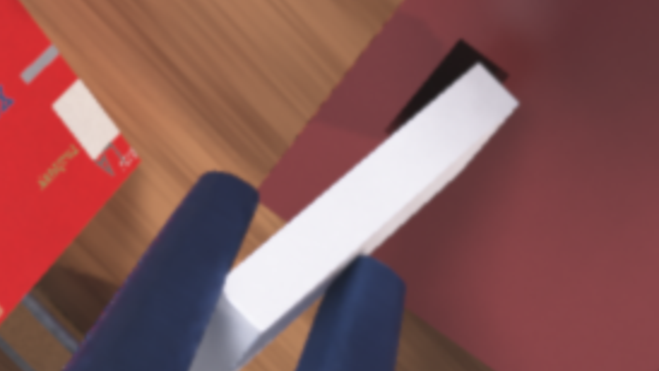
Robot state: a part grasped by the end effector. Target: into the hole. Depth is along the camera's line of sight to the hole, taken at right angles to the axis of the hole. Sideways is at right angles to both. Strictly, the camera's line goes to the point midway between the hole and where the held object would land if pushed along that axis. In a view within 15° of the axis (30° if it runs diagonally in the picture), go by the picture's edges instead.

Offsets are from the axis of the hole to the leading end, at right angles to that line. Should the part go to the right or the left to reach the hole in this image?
The left
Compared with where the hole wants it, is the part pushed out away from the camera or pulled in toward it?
Pulled in
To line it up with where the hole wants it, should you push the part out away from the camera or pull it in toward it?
Push out
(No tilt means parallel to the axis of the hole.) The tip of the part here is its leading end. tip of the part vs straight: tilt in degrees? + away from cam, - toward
-14°
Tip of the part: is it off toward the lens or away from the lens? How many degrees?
Toward the lens, 14°
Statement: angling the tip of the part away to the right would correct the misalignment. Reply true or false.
false
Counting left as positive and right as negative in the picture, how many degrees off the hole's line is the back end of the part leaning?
13°
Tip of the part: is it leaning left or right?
Right.
